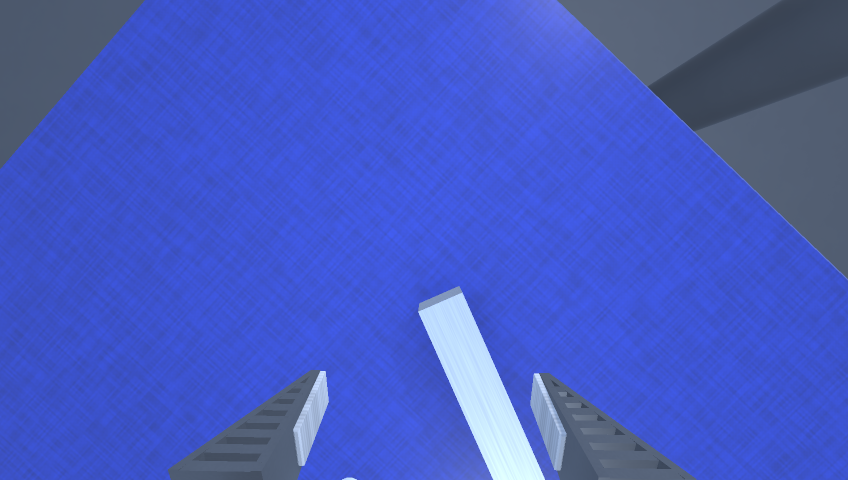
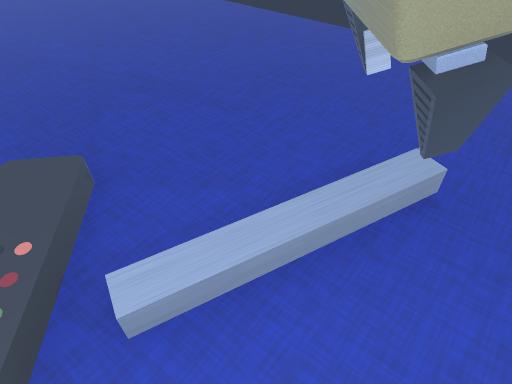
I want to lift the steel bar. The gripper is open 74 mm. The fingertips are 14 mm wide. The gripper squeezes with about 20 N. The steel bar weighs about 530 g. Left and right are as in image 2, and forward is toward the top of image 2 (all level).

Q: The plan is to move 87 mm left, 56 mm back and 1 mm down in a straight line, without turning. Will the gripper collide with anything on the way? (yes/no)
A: no
